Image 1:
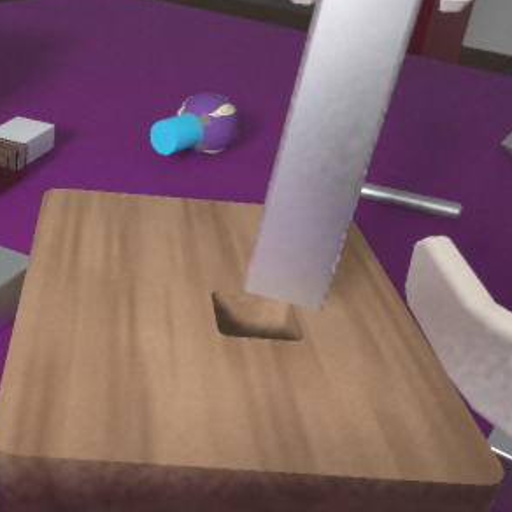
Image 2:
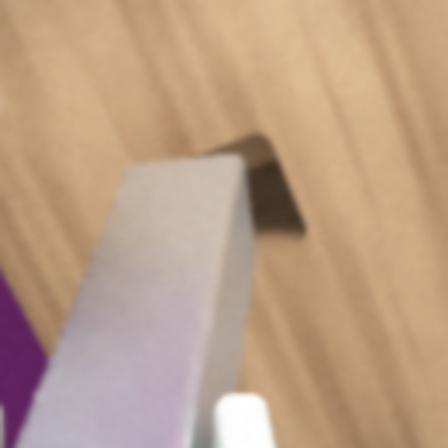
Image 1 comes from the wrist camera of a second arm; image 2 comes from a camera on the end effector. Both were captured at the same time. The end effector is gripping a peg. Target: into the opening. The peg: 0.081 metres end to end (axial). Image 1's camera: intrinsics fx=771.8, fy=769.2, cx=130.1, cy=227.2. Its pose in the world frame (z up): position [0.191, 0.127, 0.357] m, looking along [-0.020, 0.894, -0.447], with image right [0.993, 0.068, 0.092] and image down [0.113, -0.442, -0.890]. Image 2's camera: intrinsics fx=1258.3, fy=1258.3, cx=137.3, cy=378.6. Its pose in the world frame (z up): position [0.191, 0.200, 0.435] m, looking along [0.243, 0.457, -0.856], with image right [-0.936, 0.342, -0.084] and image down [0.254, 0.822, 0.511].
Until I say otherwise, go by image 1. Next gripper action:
Tilt the peg's back end 3.5 degrees to the left, pivoting on its tip. Twist it 15.1 degrees anticlockwise, as seen from its back end. Move the peg 4 mm to the left and 4 mm away from the viewer. Then push it straight in.

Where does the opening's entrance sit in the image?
[255, 314]

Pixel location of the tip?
[285, 281]

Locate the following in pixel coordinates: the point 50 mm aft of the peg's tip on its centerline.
[358, 28]

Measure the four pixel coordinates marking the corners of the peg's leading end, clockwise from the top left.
[250, 254], [325, 273], [323, 312], [241, 290]

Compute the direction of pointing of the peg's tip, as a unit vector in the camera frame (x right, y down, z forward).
[-0.15, 0.88, 0.45]

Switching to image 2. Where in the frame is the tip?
[190, 215]

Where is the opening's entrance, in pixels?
[230, 206]

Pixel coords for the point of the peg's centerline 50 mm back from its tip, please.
[135, 428]

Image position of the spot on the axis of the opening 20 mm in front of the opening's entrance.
[227, 269]

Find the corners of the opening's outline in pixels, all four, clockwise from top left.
[148, 174], [265, 128], [311, 238], [197, 279]

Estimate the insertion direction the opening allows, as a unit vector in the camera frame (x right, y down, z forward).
[0.08, -0.51, 0.86]

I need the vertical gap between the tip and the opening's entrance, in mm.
11 mm

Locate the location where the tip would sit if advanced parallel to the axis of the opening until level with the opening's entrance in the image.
[194, 182]

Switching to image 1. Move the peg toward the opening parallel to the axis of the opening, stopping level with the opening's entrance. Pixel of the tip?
[275, 329]

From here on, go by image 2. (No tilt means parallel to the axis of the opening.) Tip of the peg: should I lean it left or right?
Left.

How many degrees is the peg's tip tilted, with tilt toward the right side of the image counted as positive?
3.3°
